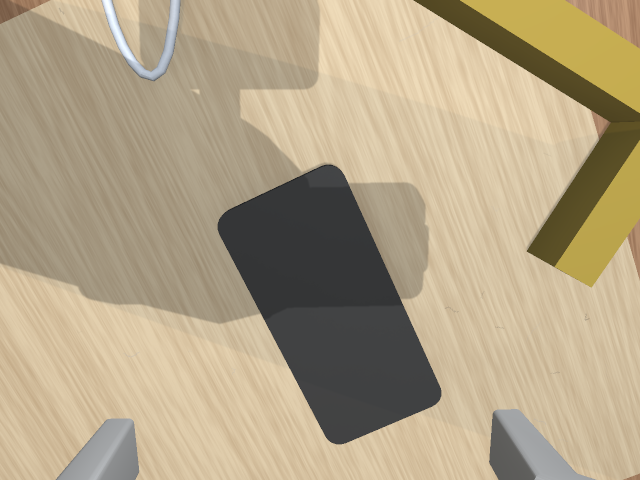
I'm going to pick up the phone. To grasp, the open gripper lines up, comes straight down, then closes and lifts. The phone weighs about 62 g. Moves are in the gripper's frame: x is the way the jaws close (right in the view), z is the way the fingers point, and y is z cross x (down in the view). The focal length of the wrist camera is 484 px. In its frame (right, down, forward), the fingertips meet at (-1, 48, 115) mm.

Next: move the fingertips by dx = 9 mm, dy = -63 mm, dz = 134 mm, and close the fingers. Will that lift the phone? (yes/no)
no

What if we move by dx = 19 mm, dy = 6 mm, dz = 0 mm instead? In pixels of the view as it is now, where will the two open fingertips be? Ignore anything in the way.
(217, 467) and (565, 458)

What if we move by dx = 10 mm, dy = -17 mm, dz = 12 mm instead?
(187, 355) and (518, 348)

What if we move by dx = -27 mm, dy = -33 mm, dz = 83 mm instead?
(134, 238) and (350, 235)

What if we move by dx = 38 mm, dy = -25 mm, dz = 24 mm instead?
(296, 308) and (598, 302)

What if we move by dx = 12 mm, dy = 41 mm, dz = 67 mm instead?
(236, 429) and (451, 424)
